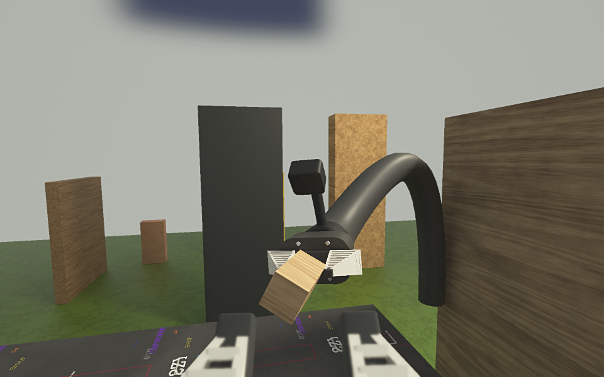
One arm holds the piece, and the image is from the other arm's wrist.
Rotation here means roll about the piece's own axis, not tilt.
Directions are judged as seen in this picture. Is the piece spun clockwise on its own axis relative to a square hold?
Yes
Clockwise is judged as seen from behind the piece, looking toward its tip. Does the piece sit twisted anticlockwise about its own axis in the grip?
Yes
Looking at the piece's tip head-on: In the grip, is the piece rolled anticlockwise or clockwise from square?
Clockwise
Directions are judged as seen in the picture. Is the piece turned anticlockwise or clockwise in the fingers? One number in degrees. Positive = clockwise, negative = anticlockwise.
31
